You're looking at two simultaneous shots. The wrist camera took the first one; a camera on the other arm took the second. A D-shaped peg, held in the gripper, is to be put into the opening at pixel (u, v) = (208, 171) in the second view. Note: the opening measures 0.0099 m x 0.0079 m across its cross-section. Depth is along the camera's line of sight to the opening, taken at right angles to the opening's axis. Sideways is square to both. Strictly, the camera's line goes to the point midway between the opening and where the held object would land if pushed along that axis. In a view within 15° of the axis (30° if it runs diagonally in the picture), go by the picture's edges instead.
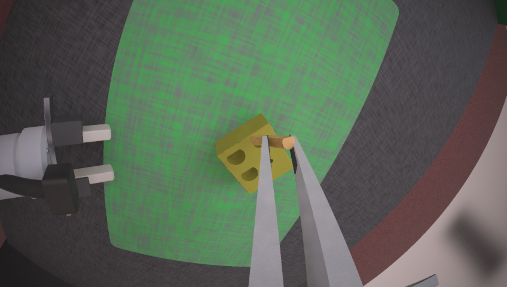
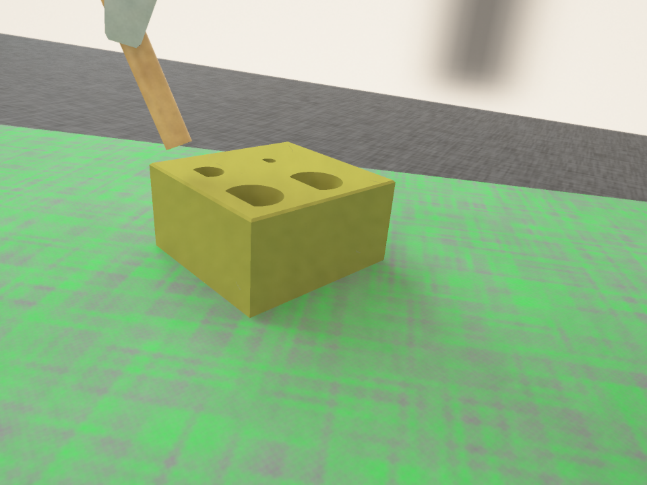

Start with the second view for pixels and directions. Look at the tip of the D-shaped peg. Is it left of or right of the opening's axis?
Left
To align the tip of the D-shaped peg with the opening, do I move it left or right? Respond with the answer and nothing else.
Right
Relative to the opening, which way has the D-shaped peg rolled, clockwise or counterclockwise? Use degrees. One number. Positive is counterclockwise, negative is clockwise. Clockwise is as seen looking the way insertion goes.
-26.7
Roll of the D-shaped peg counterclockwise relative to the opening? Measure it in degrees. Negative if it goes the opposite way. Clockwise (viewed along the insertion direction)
-26.7
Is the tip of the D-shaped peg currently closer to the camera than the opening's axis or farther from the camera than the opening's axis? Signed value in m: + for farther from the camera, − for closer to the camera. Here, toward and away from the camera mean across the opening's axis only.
-0.0050
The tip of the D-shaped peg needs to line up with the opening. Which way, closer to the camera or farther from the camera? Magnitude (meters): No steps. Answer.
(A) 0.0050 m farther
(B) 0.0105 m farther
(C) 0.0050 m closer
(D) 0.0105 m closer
A
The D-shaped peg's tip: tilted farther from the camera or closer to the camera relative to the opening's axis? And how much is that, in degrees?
Closer, 15.5 degrees
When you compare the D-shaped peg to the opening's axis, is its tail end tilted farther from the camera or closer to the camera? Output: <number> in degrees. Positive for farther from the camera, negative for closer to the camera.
15.5
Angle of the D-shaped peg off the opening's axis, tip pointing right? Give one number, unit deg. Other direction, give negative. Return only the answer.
20.5
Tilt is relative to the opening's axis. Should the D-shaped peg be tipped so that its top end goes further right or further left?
right
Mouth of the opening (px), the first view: (258, 142)
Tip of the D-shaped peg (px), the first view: (255, 138)
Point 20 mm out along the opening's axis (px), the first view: (264, 153)
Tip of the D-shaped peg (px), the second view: (176, 146)
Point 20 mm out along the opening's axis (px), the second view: (206, 106)
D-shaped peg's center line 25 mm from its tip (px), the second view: (138, 59)
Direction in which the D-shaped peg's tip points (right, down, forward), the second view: [0.33, 0.90, 0.27]
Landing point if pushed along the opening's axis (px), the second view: (177, 177)
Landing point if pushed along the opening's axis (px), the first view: (253, 134)
